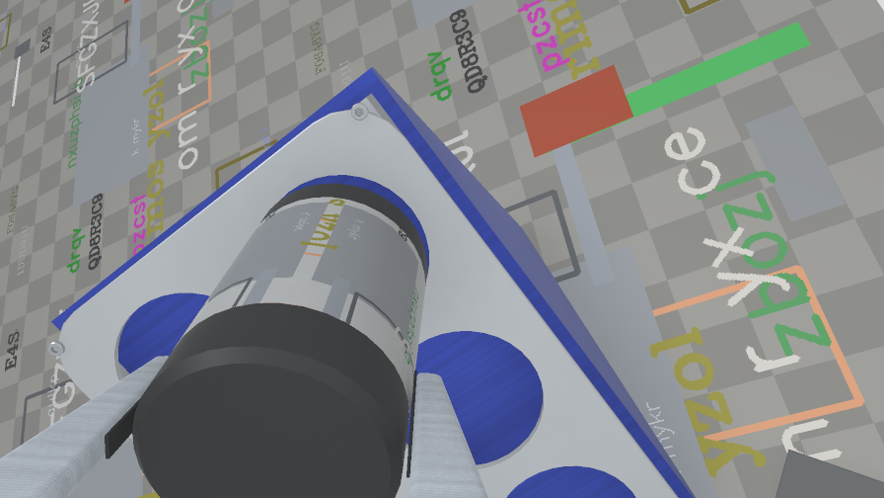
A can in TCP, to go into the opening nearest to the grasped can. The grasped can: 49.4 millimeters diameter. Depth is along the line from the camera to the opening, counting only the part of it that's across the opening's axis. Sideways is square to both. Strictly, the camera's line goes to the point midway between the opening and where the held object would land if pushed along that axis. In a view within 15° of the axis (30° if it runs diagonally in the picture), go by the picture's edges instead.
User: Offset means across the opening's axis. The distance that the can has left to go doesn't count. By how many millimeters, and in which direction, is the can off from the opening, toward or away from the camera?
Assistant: 3 mm toward the camera
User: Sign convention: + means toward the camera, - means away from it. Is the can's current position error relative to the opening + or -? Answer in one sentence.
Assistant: The error is +.
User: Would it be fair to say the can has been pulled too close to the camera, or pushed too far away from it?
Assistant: pulled
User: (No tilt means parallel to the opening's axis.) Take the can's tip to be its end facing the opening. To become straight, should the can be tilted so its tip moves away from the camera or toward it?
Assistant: It should be tilted so its tip moves away from the camera.
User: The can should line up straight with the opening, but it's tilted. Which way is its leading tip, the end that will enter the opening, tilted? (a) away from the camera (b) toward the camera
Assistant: b
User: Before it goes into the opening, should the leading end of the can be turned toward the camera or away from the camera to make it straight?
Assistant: away
